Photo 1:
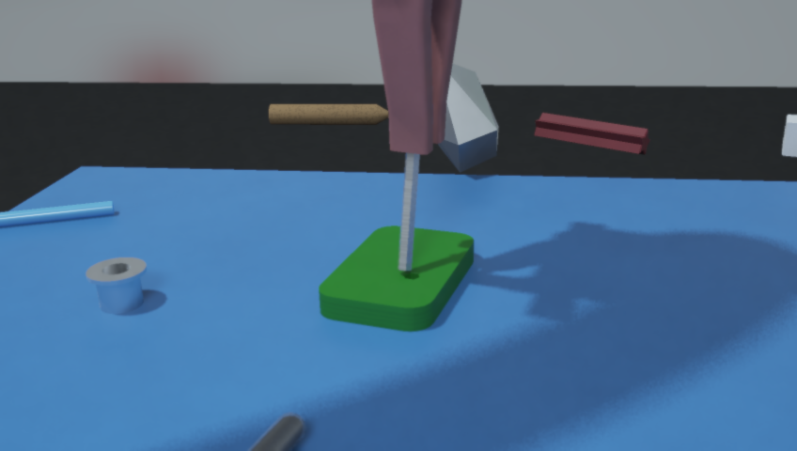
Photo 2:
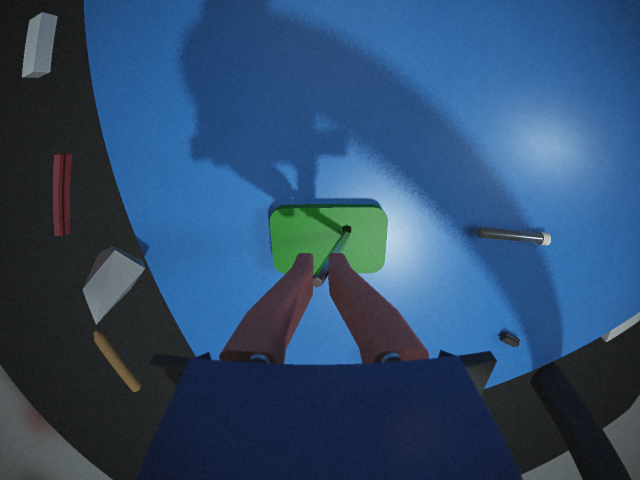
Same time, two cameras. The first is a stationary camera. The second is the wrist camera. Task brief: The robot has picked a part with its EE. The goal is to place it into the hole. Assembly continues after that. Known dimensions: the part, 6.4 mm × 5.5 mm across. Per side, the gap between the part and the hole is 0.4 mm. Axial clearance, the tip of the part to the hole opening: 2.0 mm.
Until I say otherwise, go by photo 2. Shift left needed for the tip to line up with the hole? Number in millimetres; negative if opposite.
-1

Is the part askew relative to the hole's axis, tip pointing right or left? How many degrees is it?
Right, 17 degrees

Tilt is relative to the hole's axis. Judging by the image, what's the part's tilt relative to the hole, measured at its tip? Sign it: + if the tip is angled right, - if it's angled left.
17°

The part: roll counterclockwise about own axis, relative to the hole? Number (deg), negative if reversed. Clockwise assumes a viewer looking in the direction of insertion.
-1

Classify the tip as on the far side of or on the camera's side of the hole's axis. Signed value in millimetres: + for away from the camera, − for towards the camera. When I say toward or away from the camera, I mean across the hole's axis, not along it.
3
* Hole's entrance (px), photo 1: (411, 275)
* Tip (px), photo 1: (404, 270)
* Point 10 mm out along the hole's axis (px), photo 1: (411, 254)
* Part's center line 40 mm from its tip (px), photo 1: (410, 178)
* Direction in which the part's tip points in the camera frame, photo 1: [-0.07, 0.99, 0.09]
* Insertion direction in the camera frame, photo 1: [0.02, 0.93, 0.37]
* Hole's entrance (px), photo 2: (346, 229)
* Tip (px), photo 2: (346, 235)
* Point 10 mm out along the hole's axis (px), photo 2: (347, 234)
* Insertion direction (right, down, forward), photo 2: [0.01, -0.40, 0.92]
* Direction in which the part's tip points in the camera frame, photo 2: [0.30, -0.39, 0.87]
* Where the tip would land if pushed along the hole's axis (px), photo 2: (346, 234)
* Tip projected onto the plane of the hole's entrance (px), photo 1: (404, 274)
